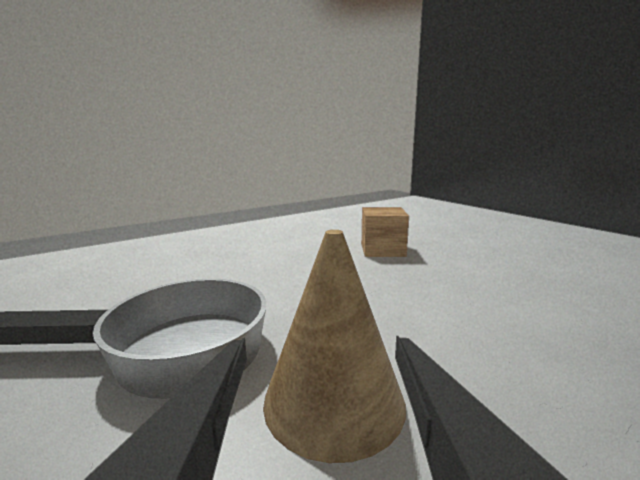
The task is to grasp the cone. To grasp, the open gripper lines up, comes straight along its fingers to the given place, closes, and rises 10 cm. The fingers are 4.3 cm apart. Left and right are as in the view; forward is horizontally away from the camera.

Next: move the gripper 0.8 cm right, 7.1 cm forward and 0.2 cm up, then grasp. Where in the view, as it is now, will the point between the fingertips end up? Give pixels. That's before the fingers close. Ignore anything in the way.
(337, 256)

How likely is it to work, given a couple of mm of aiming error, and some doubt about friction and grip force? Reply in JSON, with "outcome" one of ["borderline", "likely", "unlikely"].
{"outcome": "unlikely"}

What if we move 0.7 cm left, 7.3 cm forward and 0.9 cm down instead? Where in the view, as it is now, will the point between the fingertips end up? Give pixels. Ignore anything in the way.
(306, 276)

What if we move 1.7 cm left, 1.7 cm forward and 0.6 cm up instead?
(267, 301)

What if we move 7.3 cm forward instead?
(320, 259)
